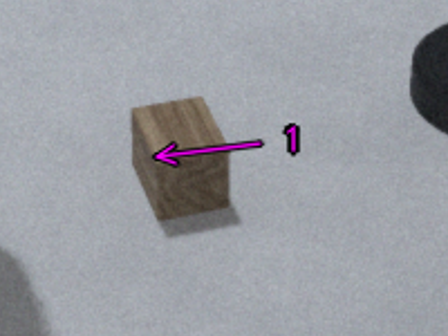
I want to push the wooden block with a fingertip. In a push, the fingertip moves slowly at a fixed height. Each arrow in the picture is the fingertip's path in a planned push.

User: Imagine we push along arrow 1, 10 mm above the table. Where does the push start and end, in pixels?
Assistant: From [260, 143] to [157, 156]

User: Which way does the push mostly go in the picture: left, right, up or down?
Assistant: left

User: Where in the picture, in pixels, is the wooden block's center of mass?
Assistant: [180, 157]

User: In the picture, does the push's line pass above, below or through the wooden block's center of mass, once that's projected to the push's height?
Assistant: Above it

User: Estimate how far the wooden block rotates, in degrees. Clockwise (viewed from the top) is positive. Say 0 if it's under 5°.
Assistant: -29
